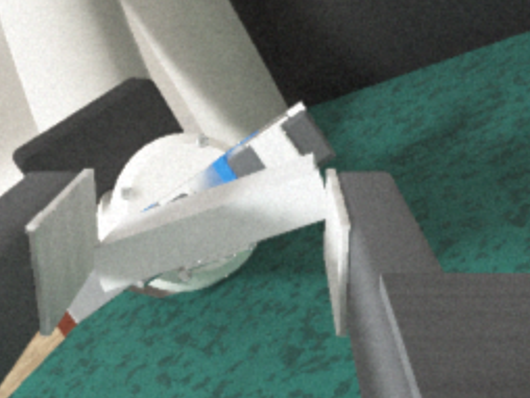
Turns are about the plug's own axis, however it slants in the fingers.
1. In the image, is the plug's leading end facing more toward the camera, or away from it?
away
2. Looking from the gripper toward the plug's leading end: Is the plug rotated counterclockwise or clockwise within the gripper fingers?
counterclockwise
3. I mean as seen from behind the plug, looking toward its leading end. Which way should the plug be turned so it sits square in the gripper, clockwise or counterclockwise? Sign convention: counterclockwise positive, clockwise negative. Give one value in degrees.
-20
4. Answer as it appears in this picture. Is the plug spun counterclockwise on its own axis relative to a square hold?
yes
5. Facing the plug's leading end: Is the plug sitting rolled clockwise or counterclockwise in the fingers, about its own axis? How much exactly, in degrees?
clockwise, 20 degrees
